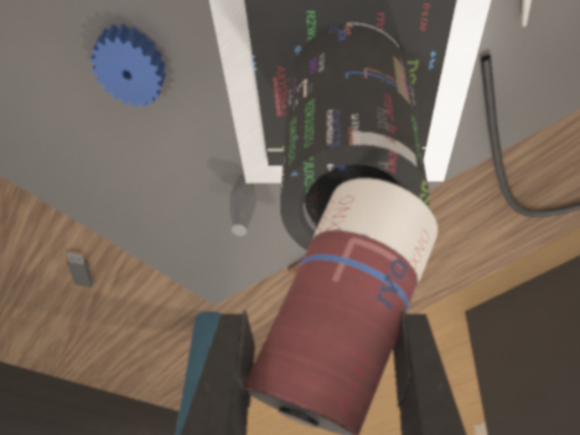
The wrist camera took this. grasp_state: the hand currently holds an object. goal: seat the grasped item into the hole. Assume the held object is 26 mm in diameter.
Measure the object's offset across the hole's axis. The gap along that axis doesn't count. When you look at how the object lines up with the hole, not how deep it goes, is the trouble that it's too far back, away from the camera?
No
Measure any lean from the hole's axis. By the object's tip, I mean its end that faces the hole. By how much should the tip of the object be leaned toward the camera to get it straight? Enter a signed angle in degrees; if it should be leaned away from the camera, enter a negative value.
-11°
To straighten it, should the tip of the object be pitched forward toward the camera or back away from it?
The tip should be pitched back away from the camera.
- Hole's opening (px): x=354, y=211
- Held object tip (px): x=383, y=218
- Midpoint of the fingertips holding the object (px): x=323, y=328
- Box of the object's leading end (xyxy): [332, 177, 438, 251]
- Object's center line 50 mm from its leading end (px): x=299, y=414
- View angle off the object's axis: 57°
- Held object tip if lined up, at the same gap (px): x=356, y=262
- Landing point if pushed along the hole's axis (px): x=379, y=164
